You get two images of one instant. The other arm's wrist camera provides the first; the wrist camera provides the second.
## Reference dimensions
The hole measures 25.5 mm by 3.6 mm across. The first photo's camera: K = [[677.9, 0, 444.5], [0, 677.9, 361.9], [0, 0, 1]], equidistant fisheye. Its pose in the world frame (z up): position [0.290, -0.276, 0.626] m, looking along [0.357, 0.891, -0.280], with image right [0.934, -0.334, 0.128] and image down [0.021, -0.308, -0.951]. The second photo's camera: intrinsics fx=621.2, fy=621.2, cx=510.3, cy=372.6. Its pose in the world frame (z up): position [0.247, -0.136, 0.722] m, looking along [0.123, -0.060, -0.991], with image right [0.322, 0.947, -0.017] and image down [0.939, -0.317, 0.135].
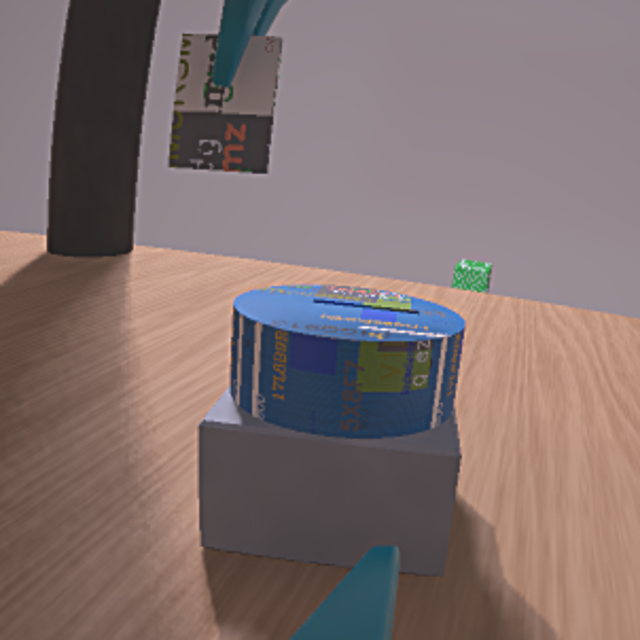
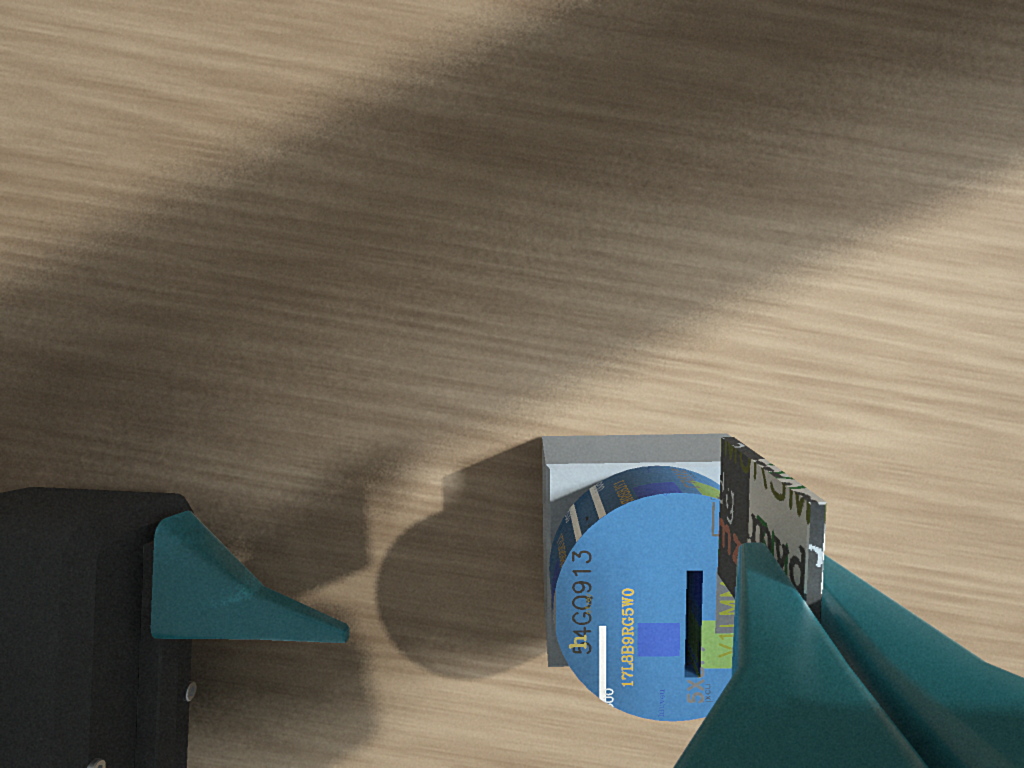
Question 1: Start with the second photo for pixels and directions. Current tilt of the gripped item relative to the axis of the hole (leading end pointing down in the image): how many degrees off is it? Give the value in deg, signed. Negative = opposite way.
0
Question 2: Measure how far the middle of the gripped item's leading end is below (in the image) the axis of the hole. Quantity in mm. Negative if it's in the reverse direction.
-38.0
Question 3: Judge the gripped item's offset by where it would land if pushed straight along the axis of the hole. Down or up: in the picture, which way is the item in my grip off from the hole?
up
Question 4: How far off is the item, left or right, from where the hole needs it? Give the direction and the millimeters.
4.1 mm left
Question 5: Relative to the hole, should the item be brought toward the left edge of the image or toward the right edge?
It should be brought toward the right edge.
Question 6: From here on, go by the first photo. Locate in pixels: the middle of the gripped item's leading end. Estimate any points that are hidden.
[217, 170]
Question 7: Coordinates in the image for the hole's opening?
[366, 306]
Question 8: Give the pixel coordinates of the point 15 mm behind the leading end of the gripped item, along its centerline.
[223, 106]
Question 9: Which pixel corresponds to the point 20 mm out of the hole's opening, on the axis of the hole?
[375, 223]
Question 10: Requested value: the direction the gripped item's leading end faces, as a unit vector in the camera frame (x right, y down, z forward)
[-0.13, 0.95, 0.28]
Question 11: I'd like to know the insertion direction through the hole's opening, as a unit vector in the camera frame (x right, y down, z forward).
[-0.13, 0.95, 0.28]
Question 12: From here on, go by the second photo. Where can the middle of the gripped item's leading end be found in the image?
[725, 506]
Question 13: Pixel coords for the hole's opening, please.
[693, 624]
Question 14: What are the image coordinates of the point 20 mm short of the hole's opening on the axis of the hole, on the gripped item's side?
[722, 680]
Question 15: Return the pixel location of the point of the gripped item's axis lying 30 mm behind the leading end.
[805, 592]
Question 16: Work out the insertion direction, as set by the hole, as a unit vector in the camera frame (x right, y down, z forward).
[0.02, -0.14, 0.99]
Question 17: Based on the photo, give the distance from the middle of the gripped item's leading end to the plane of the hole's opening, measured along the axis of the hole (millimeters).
29.1 mm
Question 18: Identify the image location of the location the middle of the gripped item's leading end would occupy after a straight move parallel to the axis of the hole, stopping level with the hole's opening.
[681, 459]
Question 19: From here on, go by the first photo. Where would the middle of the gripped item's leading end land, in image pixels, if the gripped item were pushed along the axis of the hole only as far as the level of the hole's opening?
[208, 292]
